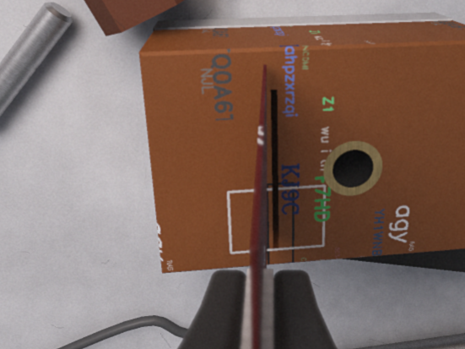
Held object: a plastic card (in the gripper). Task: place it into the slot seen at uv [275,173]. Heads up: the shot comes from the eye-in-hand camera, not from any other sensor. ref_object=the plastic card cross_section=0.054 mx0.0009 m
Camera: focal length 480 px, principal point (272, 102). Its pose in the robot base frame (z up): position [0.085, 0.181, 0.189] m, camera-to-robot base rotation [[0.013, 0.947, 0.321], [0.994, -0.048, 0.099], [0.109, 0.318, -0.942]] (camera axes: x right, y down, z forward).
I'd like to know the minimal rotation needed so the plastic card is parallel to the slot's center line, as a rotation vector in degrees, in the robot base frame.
[-6, 0, 0]
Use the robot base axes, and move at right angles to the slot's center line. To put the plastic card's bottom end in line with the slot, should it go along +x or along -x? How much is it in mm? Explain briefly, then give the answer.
Move right ≈ 1.3 mm, along [-0.20, 0.98, 0.00]
Move to the far side ≈ 9.4 mm, along [0.98, 0.20, 0.00]
x: 1.3 × -0.2 + 9.4 × 0.98 = 9.0 mm
So: +x, 9.0 mm
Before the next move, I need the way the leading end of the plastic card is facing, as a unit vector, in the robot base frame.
[0.01, 0.11, -0.99]
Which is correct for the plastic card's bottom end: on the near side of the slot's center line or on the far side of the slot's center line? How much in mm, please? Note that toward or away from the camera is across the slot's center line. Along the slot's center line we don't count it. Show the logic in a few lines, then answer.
Leading end at (265, 151), slot at (275, 173)
Gap along the axis ≈ 2.8 mm
Pushed straight in, it lands at (264, 148)
Its miss has a component of 27.4 px to the near side
Scale that way ≈ 2.92 px/mm
Offset = 27.4 / 2.92 = 9.4 mm
So: near side, 9.4 mm
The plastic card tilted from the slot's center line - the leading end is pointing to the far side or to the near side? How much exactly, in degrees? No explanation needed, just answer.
far side, 2 deg
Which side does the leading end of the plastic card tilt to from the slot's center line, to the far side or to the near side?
far side
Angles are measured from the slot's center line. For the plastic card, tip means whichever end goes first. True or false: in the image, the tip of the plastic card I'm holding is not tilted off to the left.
True
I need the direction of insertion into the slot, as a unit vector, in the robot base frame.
[0.00, 0.00, -1.00]
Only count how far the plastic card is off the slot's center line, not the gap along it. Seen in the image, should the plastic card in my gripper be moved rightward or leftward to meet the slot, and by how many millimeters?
Rightward, 1.3 mm
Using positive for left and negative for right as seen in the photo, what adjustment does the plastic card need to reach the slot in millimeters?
-1.3 mm
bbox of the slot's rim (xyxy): [270, 90, 279, 247]
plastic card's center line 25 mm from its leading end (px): (264, 193)
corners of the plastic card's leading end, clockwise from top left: (263, 69), (266, 69), (267, 225), (264, 225)
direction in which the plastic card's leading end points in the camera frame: [0.00, -0.32, 0.95]
